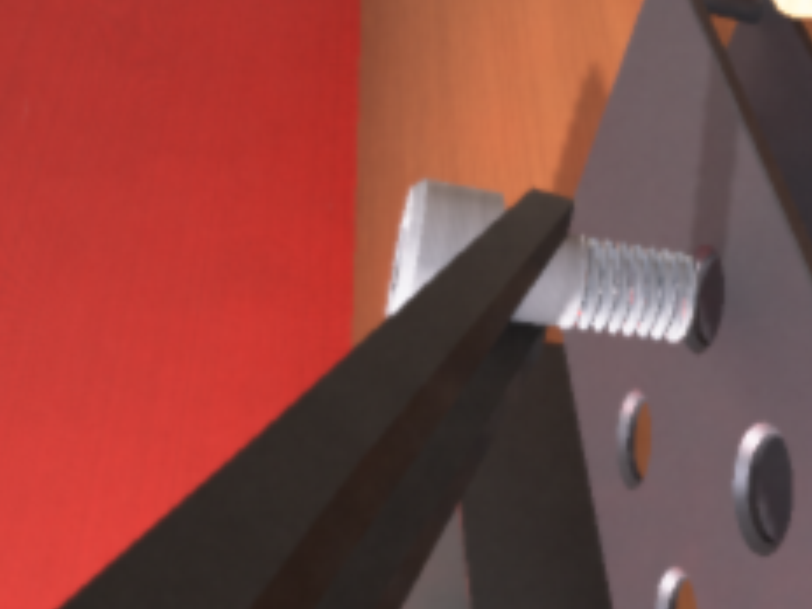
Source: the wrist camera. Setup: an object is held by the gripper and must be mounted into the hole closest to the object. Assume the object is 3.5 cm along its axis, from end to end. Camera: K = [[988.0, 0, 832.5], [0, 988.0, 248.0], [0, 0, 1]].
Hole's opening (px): (701, 299)
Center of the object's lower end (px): (682, 297)
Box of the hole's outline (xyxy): [683, 253, 720, 345]
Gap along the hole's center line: 2.6 mm
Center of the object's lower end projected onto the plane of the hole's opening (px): (701, 299)
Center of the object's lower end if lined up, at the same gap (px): (682, 297)
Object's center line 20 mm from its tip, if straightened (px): (530, 286)
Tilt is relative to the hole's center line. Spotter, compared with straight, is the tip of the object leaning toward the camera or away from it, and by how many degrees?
Toward the camera, 3.6°
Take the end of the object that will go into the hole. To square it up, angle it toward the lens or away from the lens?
Away from the lens
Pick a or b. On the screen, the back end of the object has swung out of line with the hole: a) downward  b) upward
b
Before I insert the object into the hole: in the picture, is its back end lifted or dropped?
Lifted
